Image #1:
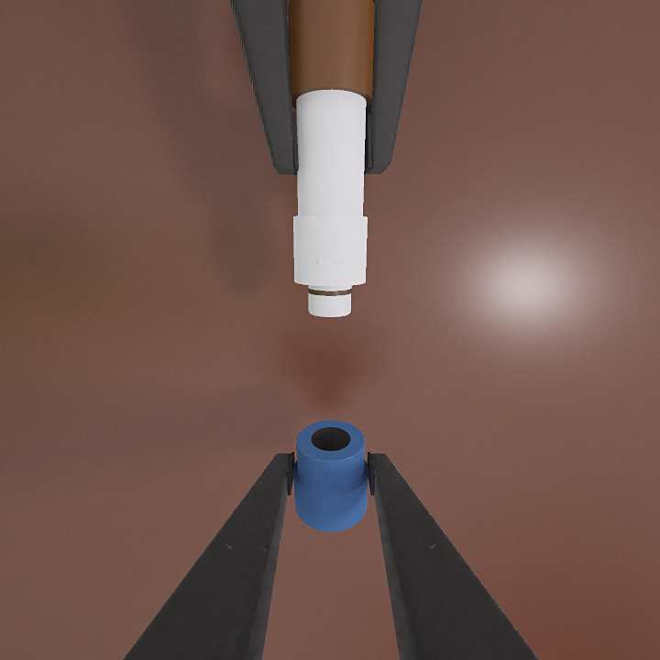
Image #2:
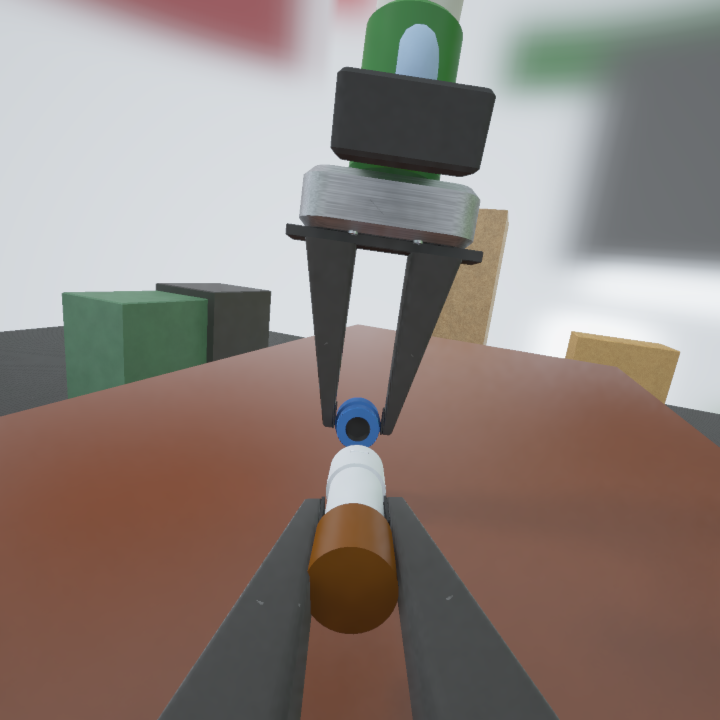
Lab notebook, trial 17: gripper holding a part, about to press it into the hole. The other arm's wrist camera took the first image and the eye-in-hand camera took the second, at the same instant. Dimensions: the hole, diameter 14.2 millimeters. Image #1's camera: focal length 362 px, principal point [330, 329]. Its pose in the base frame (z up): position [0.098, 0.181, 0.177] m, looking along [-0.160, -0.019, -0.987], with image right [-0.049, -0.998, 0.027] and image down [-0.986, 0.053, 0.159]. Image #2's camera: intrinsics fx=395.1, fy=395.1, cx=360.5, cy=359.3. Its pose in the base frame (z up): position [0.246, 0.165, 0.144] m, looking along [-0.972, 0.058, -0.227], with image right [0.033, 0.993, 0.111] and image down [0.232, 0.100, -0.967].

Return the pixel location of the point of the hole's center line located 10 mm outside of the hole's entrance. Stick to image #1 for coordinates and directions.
[330, 414]
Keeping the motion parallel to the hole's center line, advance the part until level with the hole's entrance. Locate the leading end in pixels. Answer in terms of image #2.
[357, 435]
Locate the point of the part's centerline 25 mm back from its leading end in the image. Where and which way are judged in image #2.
[356, 486]
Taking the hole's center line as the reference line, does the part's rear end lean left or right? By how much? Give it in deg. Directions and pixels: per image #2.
1° left
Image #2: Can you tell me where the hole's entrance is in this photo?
[357, 429]
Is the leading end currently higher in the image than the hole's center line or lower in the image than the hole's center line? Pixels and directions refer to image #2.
lower
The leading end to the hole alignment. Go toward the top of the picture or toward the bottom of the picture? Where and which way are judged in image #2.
up
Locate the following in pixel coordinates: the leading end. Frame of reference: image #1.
[329, 312]
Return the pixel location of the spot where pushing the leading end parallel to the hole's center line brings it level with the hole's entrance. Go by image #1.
[330, 432]
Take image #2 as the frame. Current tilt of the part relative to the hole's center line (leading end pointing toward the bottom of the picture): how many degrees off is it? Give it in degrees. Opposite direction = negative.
-4
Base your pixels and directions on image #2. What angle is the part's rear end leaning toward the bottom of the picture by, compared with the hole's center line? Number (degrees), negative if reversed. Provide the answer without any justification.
+4
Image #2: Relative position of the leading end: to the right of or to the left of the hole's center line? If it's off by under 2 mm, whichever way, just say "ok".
ok
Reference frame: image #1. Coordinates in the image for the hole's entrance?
[330, 438]
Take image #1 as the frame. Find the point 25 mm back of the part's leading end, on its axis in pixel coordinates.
[330, 233]
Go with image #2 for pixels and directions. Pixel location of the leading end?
[357, 461]
